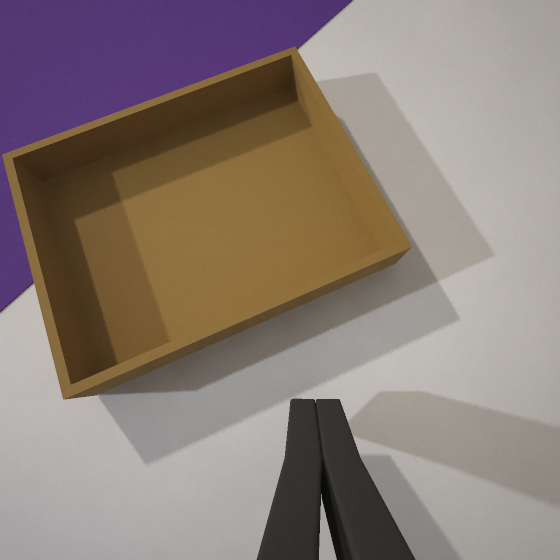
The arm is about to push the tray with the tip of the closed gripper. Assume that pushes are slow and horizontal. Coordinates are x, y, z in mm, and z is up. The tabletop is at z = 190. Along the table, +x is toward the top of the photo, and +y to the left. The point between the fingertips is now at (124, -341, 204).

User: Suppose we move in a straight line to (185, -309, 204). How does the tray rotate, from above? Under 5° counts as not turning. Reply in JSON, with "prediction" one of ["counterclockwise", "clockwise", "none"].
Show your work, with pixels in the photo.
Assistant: The push goes from (314, 418) to (236, 267).
In the photo, it goes mostly up.
The center of mass is at (204, 214). Projected to the push's height, it's at (200, 207).
The push's line passes through the center of mass.
Pushing up, through the center of mass, slides it with almost no turn.
Answer: {"prediction": "none"}

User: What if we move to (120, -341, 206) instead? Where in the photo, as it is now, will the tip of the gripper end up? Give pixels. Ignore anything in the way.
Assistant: (315, 431)

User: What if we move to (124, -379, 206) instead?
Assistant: (416, 419)

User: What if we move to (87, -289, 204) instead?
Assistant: (172, 527)

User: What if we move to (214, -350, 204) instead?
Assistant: (328, 205)

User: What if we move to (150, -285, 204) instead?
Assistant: (176, 348)

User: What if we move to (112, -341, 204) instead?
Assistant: (315, 451)

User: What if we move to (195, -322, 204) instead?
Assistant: (267, 244)
